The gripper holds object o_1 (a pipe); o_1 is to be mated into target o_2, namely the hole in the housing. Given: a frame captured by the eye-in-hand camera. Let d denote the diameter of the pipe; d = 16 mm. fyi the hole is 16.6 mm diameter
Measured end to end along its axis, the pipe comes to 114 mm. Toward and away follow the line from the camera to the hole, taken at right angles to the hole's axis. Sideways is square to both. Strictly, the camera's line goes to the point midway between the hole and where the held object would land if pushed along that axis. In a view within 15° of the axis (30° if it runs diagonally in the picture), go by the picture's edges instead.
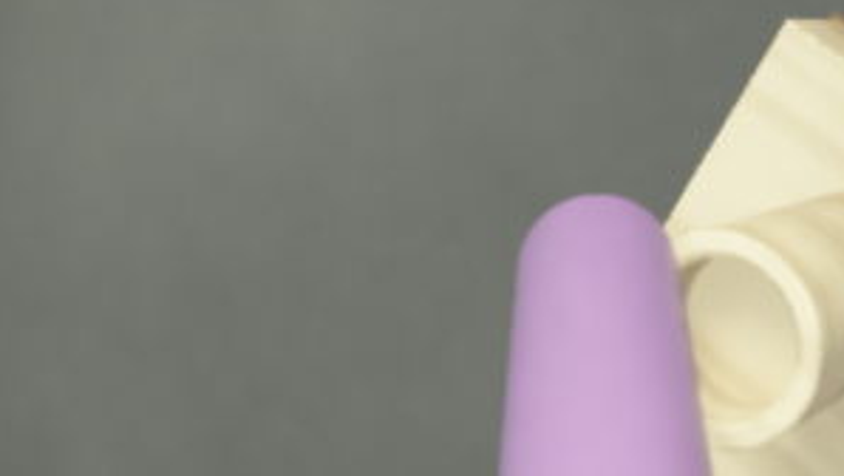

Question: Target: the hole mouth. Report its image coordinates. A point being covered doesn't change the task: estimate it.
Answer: (718, 340)

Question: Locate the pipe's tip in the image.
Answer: (598, 274)

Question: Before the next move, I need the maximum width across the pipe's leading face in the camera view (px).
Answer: 162 px

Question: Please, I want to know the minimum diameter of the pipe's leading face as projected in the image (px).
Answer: 158 px

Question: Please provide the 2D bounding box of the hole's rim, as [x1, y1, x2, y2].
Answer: [647, 258, 793, 424]

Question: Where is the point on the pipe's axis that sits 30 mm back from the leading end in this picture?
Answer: (603, 412)

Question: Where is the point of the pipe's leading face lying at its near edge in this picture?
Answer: (669, 236)

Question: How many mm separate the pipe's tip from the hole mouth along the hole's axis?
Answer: 16.7 mm

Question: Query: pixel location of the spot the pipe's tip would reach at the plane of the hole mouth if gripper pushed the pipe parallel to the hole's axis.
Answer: (666, 253)

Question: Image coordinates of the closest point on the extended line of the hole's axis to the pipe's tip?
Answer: (653, 369)

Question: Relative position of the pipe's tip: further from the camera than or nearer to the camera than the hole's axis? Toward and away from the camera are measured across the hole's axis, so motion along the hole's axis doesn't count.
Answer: further

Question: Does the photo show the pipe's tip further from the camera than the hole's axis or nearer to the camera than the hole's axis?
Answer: further

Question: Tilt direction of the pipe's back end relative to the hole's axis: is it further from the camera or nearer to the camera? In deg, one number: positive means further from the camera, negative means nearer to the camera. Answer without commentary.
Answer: -21

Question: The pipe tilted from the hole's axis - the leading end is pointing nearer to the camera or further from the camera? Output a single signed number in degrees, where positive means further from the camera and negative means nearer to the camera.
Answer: 21

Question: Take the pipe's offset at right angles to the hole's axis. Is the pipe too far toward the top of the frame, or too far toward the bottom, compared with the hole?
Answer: Too far toward the top

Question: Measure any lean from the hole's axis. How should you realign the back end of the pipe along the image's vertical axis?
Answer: Tilt it up

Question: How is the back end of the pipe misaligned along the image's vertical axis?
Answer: Tilted down
